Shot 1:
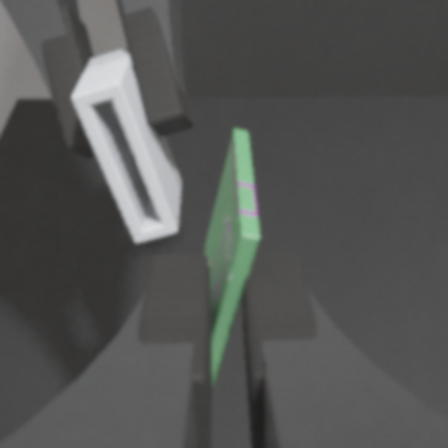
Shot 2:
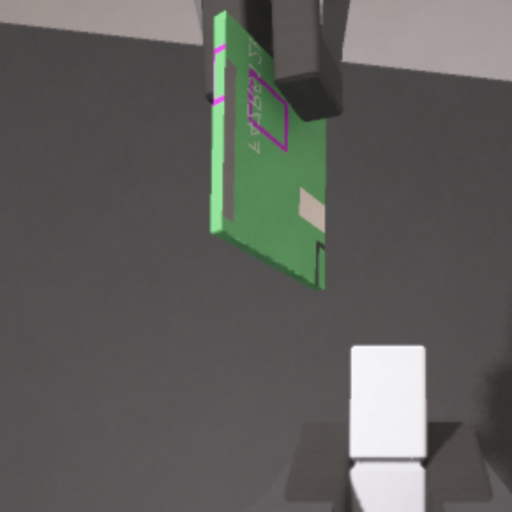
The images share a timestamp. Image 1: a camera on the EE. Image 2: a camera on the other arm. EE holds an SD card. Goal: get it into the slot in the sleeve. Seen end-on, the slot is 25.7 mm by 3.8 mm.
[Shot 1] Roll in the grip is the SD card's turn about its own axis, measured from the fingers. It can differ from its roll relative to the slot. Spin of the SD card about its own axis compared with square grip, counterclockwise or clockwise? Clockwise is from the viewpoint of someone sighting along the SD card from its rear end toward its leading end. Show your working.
Across its leading end, its midline runs from (217, 197) to (229, 200)
Square in the fingers, that would run from (216, 199) to (229, 199)
So it's rolled about 15° clockwise
Answer: Clockwise

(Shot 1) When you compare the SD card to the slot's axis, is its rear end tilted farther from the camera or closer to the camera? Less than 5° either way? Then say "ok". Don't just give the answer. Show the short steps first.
If it were straight, the SD card would be seen about 27° from end-on
It's seen about 27° from end-on
Its rear end leans 27 - 27 = 0°
Answer: ok

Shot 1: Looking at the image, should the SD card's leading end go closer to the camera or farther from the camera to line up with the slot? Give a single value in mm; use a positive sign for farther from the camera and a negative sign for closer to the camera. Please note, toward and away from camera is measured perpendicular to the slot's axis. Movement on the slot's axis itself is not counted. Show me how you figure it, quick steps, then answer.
Shot 1: leading end at (223, 199), slot at (128, 170)
Shot 2: leading end at (273, 264), slot at (388, 374)
Let g be the gap along the axis, d the offset away from shot 1's camera, and s the offset to the right in shot 1
s ≈ 17.1 mm
In shot 1 it looks 0.3 mm out along the axis: 0.43 g + 0.89 d - 0.14 s = 0.3
In shot 2 it looks 17.0 mm out along the axis: 0.97 g - 0.21 d - 0.1 s = 17.0
Solving: g = 18.1 mm, d = -5.7 mm
Answer: +5.7

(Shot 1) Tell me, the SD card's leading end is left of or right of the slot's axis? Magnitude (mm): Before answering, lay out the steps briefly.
Leading end at (223, 199), slot at (128, 170)
Gap along the axis ≈ 17.9 mm
Pushed straight in, it lands at (221, 154)
Its miss has a component of 91.7 px right
Scale that way ≈ 5.37 px/mm
Offset = 91.7 / 5.37 = 17.1 mm
Answer: Right, 17.1 mm

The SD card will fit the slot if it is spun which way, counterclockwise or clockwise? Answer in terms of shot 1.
counterclockwise
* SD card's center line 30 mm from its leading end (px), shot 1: (226, 308)
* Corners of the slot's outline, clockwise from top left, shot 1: (90, 107), (110, 101), (160, 225), (142, 230)
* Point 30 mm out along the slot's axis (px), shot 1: (107, 254)
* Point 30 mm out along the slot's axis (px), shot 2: (388, 182)
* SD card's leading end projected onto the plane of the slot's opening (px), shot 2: (272, 378)
